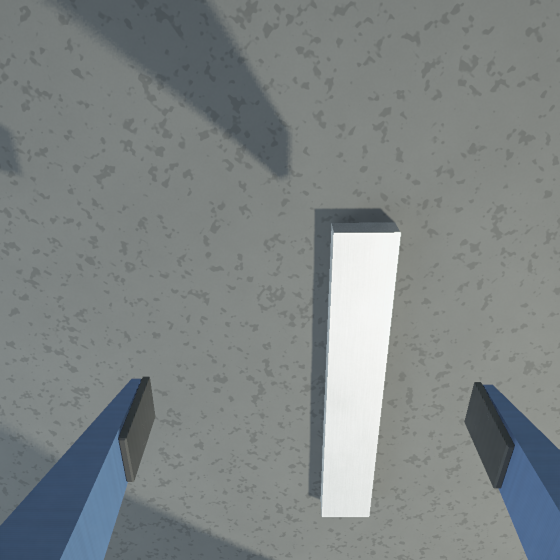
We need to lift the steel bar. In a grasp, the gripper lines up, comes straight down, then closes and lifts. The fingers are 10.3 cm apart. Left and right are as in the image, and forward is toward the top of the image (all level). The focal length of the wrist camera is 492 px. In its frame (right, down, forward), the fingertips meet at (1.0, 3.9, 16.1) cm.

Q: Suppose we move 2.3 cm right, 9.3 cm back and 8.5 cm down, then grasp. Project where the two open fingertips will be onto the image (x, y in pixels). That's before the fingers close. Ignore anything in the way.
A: (249, 421) and (431, 424)

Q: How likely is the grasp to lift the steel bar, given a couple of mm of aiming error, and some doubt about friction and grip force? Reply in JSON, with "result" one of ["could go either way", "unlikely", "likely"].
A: {"result": "likely"}
